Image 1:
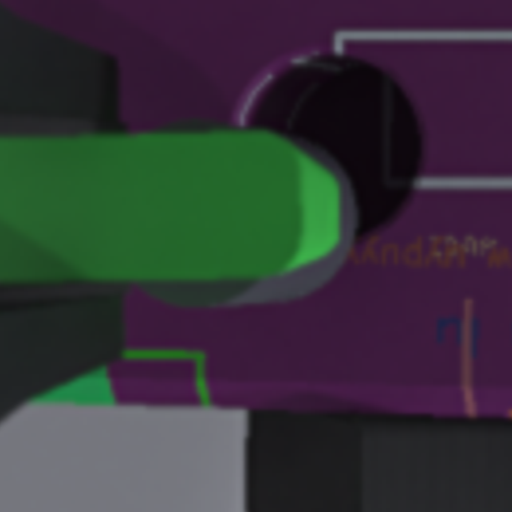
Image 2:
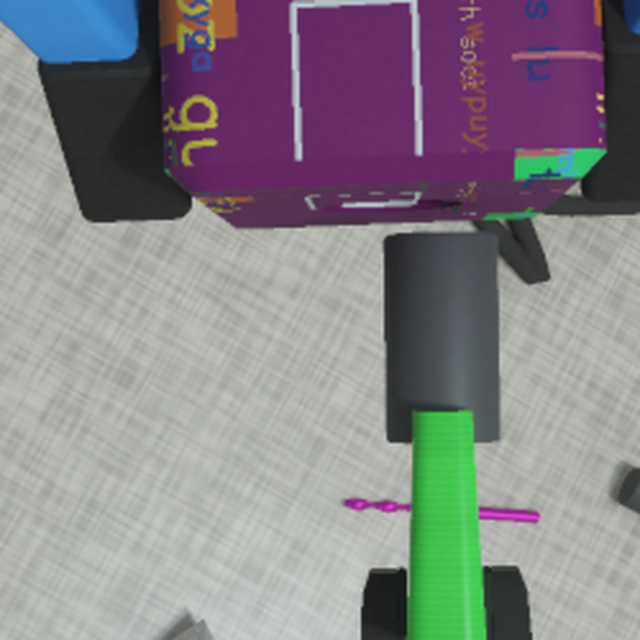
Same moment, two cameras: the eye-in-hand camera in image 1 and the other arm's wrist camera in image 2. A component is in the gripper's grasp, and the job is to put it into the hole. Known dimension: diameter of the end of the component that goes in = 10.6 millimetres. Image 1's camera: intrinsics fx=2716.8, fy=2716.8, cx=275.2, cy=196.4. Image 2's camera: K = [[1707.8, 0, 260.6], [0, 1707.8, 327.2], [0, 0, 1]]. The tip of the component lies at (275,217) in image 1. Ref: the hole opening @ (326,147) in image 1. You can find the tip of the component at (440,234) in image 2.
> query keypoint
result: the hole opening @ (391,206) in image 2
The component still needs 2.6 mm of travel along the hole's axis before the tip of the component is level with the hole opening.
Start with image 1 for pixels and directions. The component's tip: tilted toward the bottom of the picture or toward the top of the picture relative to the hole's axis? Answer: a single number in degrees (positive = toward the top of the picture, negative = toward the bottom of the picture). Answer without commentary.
-1
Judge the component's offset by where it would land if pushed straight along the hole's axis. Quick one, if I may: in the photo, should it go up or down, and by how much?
Up, 4.4 mm
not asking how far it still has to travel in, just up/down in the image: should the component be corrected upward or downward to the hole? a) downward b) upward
b
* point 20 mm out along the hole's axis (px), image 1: (249,141)
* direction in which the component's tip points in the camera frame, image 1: [0.24, 0.02, 0.97]
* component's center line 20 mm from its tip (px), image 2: (443,450)
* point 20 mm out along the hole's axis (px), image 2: (399,425)
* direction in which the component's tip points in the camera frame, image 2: [-0.01, -1.00, 0.01]
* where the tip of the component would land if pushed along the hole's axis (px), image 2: (439,206)
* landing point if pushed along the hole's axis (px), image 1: (285,216)
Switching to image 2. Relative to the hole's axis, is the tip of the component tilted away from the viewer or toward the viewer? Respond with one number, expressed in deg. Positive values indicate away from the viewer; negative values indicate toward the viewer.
0
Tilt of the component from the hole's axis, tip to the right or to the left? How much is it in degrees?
1° right
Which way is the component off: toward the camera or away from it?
Away from the camera, 2.7 mm.
